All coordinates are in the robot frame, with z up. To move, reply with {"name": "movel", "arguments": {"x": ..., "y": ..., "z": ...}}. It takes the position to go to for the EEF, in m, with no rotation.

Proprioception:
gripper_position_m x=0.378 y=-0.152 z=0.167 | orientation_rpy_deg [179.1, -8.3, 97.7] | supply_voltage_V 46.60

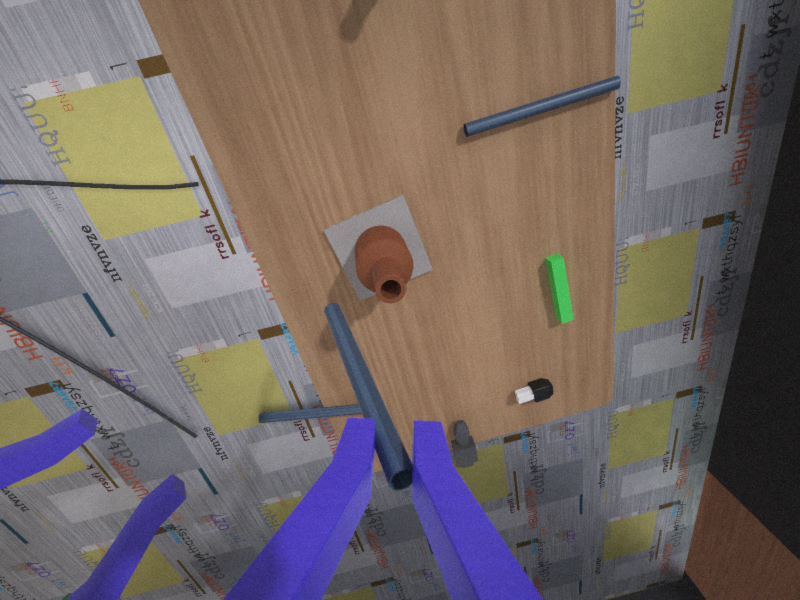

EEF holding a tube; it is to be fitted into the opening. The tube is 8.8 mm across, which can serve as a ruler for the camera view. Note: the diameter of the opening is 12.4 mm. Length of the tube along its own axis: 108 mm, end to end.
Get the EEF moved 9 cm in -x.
{"name": "movel", "arguments": {"x": 0.288, "y": -0.152, "z": 0.167}}
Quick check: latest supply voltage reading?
46.60 V
